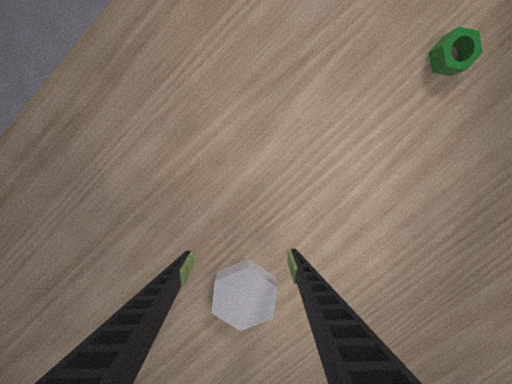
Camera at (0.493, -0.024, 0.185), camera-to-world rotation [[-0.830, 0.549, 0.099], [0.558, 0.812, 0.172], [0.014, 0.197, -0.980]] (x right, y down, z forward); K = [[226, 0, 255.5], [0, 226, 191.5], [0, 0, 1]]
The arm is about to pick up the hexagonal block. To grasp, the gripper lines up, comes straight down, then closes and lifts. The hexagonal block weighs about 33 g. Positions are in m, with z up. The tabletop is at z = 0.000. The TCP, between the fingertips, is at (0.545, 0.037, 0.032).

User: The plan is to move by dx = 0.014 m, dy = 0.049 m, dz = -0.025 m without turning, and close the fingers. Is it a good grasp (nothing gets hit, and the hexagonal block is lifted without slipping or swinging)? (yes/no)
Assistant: no
